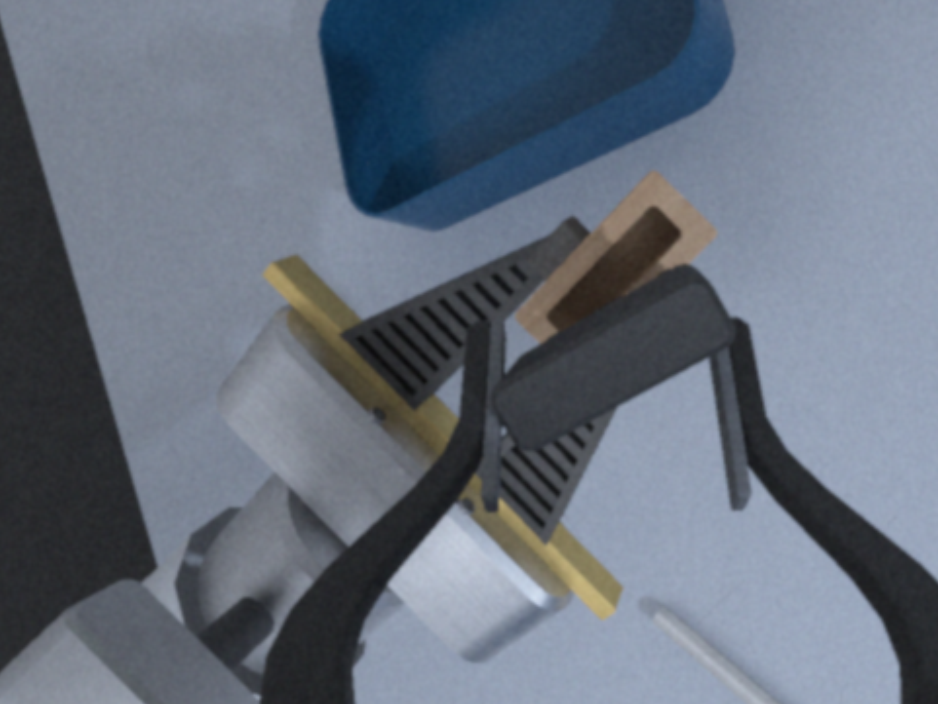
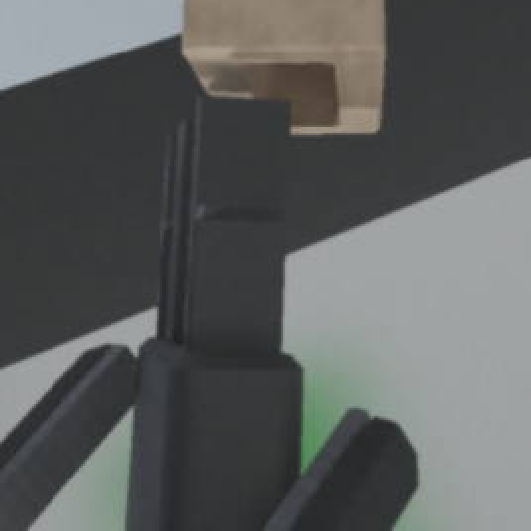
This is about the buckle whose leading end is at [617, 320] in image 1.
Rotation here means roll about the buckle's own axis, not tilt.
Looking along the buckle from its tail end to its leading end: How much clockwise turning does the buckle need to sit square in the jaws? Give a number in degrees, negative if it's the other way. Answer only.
30
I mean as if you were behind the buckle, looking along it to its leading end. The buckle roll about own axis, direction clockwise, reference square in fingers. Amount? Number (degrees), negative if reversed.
-30
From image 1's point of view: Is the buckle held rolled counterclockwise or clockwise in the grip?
counterclockwise
